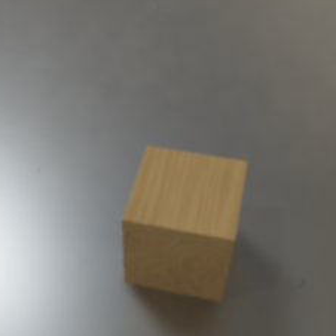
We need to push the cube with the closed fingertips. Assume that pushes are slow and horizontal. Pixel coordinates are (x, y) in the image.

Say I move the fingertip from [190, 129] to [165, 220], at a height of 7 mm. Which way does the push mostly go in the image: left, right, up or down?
down

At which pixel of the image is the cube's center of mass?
[183, 223]

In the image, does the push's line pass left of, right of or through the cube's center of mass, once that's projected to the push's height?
Left of it

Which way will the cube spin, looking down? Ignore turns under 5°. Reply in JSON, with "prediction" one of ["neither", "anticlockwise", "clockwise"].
{"prediction": "anticlockwise"}
